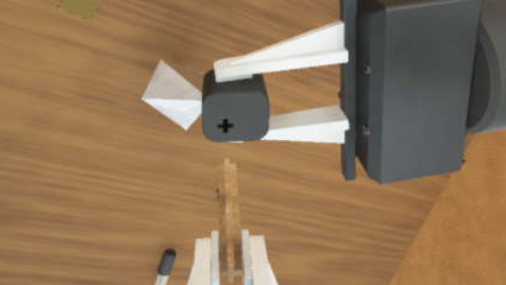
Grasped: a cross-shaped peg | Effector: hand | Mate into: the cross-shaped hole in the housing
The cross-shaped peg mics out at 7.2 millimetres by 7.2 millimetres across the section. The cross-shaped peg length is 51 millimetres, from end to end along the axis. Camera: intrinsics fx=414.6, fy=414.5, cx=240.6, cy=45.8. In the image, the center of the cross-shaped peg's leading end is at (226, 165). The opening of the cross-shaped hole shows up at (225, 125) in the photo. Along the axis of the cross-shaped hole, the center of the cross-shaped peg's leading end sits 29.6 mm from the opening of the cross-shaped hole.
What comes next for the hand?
It's lined up and straight, so guide it straight in.
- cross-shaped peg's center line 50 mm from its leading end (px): (231, 271)
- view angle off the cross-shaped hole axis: 32°
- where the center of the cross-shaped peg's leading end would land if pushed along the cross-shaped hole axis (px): (225, 125)
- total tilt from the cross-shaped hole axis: 0°
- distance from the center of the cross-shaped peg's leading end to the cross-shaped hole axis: 0.0 mm
